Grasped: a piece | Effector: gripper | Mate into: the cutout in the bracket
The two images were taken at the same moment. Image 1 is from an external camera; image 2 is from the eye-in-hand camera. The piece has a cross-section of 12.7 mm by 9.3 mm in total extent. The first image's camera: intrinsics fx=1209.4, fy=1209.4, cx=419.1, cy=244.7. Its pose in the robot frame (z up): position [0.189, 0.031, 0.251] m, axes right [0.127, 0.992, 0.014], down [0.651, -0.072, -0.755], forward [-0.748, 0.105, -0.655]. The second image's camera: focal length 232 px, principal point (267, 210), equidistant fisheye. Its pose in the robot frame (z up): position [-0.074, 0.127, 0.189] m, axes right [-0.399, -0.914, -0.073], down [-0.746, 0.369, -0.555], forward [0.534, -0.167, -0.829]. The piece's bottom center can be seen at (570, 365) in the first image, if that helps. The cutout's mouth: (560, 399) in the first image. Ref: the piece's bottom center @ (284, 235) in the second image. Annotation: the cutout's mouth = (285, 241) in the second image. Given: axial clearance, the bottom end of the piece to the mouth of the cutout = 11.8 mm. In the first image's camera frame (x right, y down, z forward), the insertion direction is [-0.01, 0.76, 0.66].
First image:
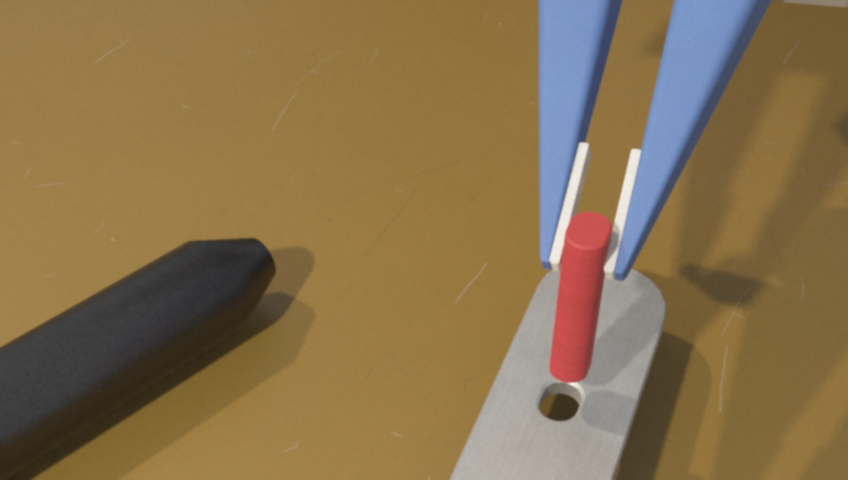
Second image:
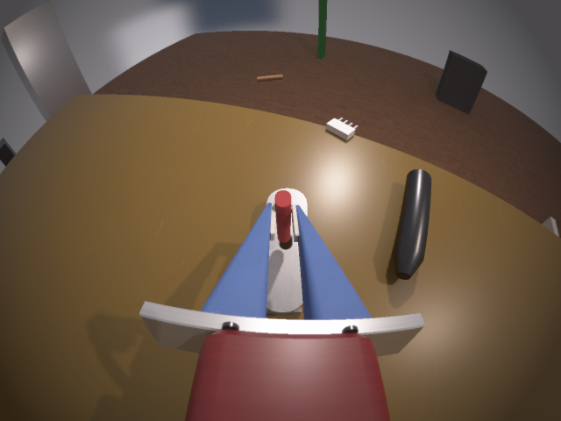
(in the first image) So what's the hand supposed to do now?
Shift the piece 1 mm to the left and 1 mm nearer to the camera. Then slide it straight in.

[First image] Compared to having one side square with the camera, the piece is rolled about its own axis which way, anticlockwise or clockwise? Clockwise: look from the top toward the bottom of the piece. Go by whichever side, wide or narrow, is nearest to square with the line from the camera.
clockwise
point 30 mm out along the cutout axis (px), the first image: (572, 311)
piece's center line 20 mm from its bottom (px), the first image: (578, 305)
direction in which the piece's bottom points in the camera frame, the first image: [-0.01, 0.75, 0.67]
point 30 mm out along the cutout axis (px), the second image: (285, 220)
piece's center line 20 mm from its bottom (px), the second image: (283, 220)
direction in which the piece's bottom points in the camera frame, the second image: [0.07, 0.57, 0.82]
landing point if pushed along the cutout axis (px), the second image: (284, 242)
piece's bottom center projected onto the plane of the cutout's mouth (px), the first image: (565, 398)
